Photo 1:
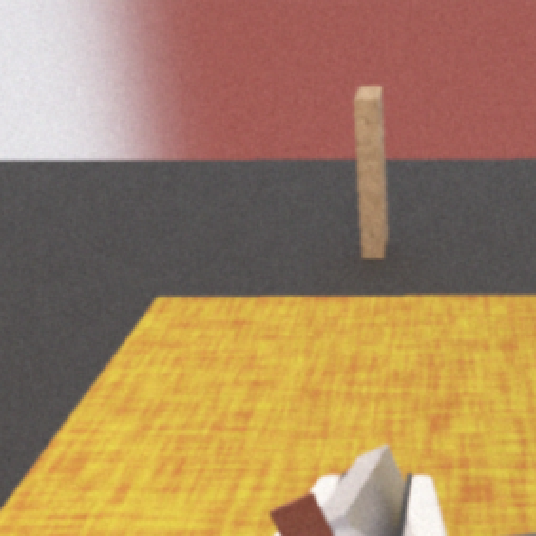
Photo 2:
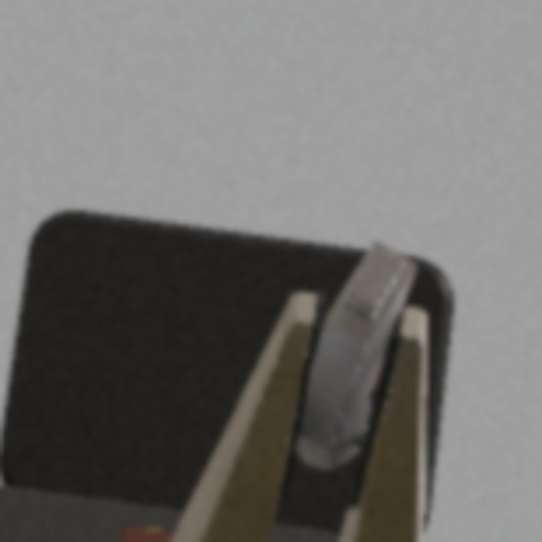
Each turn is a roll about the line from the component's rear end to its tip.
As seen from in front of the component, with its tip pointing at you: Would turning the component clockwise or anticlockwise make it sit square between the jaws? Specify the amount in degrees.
Anticlockwise, 24°

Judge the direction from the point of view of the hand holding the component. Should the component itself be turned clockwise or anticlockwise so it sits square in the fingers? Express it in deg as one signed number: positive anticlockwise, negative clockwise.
-24

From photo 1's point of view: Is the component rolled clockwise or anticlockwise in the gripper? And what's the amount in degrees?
Anticlockwise, 24°
